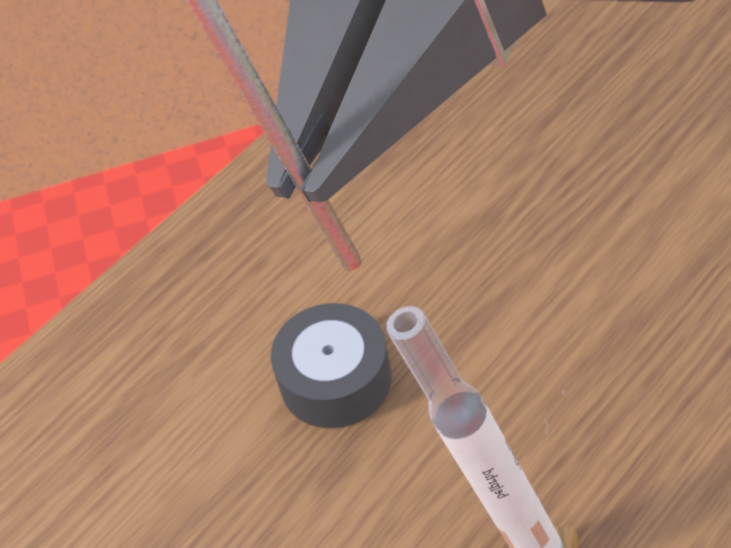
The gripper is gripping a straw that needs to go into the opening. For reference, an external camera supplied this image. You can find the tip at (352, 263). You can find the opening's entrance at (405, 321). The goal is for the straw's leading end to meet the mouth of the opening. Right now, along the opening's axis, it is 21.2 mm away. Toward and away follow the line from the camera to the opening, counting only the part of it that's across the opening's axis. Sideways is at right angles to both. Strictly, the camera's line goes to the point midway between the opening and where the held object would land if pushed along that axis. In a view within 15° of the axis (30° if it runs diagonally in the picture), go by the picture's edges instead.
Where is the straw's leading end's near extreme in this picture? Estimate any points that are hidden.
(355, 269)
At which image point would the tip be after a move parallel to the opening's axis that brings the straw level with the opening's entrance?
(384, 315)
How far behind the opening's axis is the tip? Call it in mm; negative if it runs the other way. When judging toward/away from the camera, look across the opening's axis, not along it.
5.3
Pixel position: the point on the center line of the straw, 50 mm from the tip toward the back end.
(263, 106)
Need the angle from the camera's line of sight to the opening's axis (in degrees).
42.4 degrees
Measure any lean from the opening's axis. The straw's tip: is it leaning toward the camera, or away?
toward
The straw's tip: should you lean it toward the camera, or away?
away
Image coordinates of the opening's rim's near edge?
(410, 330)
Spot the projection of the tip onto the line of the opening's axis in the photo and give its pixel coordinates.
(374, 268)
